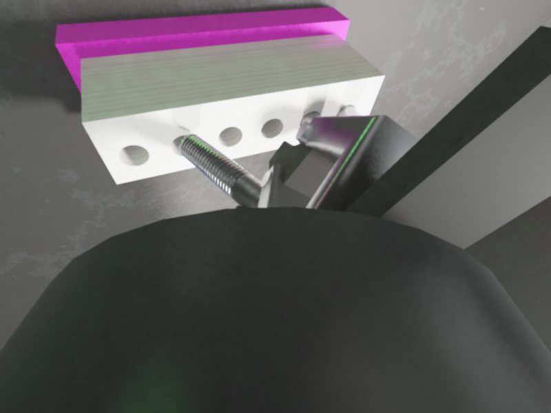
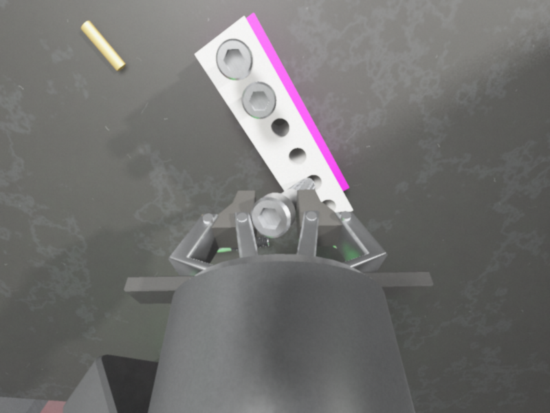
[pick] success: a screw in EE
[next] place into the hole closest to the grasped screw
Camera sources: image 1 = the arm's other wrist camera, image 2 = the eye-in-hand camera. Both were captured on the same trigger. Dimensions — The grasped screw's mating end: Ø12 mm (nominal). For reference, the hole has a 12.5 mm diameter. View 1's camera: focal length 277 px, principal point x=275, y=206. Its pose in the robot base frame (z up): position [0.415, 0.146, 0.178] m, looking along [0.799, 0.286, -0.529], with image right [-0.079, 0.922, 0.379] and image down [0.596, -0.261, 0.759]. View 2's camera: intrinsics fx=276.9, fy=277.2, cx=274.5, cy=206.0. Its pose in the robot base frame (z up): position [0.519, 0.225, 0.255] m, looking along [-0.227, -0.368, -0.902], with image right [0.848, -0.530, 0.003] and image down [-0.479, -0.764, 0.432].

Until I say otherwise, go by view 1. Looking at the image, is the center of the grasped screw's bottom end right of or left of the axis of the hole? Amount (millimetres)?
2.8 mm right

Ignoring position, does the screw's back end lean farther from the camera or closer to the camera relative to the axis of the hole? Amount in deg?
10 deg closer

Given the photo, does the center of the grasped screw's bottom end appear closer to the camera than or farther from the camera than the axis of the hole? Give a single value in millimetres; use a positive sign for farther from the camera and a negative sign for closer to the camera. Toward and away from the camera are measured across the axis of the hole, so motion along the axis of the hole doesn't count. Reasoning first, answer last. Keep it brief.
View 1: tip at x=191, y=145, hole at x=184, y=146
View 2: tip at x=306, y=186, hole at x=313, y=182
Let g be the gap along the axis, d the offset away from view 1's camera, and s the offset to the right in view 1
s ≈ 2.8 mm
In view 1 it looks 0.5 mm out along the axis: 0.65 g + 0.76 d - 0.01 s = 0.5
In view 2 it looks -4.7 mm across the axis (right is positive): 0.97 d - 0.25 s = -4.7
Solving: g = 5.6 mm, d = -4.1 mm
=> -4.1

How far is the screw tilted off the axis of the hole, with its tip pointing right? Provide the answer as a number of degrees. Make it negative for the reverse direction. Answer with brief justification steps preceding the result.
Tip at x=191, y=145
30 mm back along its center line: x=228, y=176
If it were straight, that would be at x=207, y=194
The difference has a component of 25.4 px right
At about 2.59 px/mm, that's 25.4 / 2.59 = 9.8 mm
Its back end leans asin(9.8 / 30) = 19° that way, so its tip points left
=> -19

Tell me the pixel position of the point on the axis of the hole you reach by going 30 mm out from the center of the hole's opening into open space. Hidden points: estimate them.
x=199, y=192

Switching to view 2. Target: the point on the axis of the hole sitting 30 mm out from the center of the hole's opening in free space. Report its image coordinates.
x=319, y=200

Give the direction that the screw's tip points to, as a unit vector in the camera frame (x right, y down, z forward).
[0.32, -0.25, 0.91]

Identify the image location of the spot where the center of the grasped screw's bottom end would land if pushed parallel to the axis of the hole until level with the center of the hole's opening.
x=306, y=183

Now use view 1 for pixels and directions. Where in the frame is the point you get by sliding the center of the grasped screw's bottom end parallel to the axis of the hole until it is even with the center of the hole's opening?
x=188, y=137
